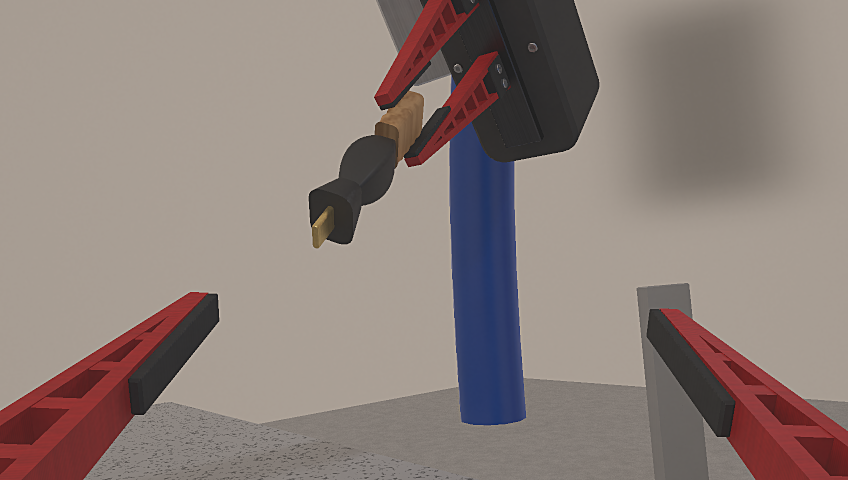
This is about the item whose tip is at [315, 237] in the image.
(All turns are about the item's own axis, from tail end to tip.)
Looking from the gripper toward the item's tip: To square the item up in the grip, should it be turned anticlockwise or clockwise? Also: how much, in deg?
30° clockwise
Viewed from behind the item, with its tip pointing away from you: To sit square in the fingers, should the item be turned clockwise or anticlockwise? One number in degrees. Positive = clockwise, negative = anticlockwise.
30
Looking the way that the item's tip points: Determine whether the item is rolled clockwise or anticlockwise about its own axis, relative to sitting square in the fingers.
Anticlockwise
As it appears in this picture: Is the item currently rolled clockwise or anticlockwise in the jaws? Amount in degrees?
30° clockwise
